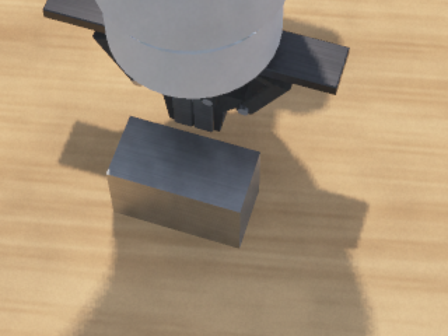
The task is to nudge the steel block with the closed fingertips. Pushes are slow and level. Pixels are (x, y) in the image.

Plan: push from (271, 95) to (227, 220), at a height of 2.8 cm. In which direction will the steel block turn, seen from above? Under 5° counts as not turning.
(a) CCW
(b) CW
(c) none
b
